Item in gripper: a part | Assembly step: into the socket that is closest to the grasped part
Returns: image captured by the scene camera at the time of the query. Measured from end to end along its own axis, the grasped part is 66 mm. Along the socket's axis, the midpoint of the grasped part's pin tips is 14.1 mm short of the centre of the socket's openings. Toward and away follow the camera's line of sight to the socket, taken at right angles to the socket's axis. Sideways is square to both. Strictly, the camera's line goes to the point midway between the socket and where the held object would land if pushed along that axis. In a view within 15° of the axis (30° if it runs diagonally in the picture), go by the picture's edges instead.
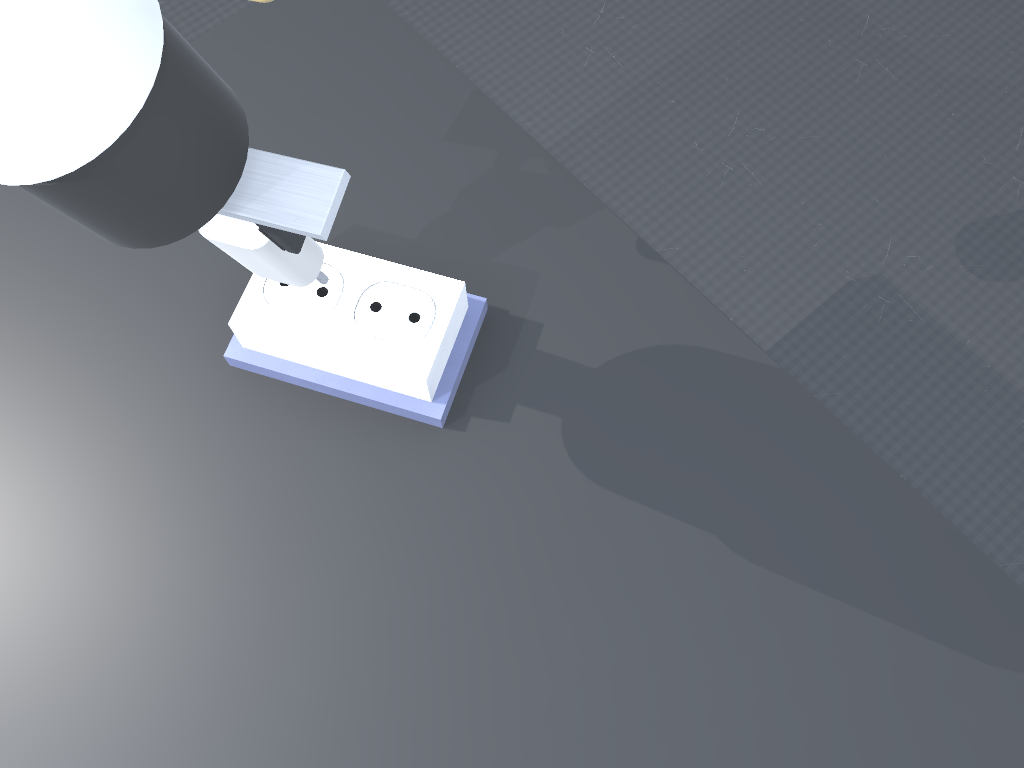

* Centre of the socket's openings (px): [303, 286]
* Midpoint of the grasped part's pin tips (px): [306, 275]
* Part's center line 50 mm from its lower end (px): [254, 233]
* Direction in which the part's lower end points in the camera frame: [0.21, 0.23, 0.95]
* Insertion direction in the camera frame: [0.02, 0.41, 0.91]
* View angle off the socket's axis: 33 degrees
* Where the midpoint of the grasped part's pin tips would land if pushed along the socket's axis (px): [313, 290]
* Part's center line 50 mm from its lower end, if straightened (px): [278, 211]
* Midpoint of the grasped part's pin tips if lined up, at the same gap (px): [296, 271]

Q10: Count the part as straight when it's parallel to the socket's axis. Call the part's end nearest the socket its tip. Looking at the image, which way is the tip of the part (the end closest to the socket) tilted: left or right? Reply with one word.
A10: right

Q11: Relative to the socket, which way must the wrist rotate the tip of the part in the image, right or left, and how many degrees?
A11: Left, 14 degrees

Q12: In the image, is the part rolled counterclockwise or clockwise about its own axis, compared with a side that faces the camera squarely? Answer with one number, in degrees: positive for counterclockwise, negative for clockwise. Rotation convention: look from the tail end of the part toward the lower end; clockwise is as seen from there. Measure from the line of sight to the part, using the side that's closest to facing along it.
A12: 22

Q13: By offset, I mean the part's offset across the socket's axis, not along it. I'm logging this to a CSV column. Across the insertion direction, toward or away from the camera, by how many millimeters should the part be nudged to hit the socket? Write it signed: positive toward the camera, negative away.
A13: -4.0

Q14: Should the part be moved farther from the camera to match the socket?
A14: Yes

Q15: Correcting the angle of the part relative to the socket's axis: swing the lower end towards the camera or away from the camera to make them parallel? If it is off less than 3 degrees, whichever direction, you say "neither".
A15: Towards

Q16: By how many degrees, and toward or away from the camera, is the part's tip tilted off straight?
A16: 5 degrees, away from the camera.

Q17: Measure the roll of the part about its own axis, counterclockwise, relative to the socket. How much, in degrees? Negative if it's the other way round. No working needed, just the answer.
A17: -2

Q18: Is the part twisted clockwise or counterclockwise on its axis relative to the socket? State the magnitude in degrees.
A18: Clockwise, 2 degrees
